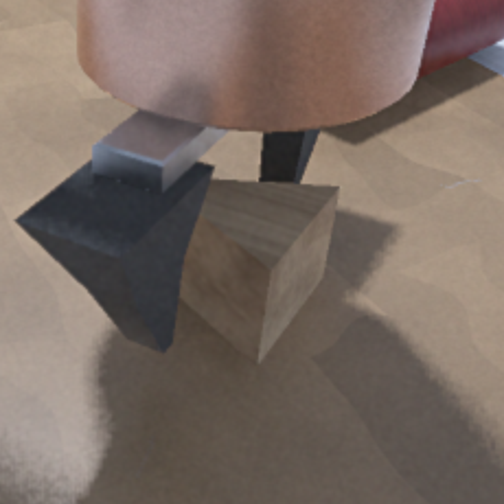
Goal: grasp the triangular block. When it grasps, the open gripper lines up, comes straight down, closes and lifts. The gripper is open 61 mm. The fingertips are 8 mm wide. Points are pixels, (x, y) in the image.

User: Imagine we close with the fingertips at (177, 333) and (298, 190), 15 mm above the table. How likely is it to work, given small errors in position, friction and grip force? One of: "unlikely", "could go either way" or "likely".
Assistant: could go either way
